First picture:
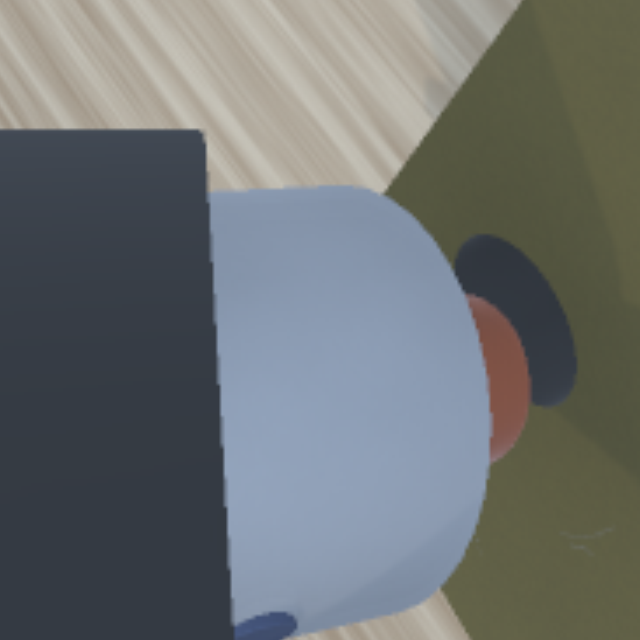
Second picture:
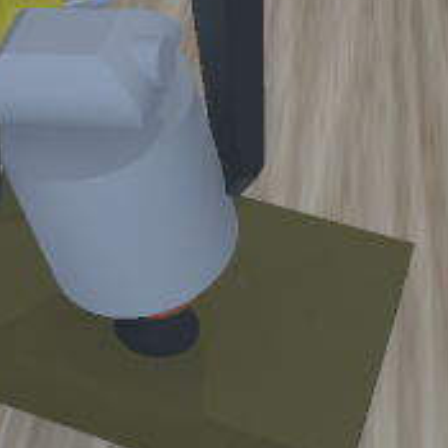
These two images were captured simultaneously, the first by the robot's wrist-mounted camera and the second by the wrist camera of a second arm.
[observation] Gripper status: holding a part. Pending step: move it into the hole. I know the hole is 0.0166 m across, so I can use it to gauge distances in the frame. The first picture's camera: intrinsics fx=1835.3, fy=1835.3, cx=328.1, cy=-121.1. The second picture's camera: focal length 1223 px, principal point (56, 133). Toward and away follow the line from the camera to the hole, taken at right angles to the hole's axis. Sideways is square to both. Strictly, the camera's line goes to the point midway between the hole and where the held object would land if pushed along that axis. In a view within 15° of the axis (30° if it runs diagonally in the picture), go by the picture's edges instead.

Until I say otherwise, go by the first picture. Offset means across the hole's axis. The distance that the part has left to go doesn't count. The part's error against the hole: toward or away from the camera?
Toward
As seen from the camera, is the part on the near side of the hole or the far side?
near
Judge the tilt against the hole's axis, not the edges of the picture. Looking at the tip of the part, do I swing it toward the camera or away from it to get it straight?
Toward
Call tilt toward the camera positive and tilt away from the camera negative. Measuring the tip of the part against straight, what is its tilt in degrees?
-13°
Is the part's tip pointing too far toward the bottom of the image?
Yes
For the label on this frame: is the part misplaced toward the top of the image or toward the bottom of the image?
Bottom
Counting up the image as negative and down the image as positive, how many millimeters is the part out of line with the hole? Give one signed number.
+3 mm
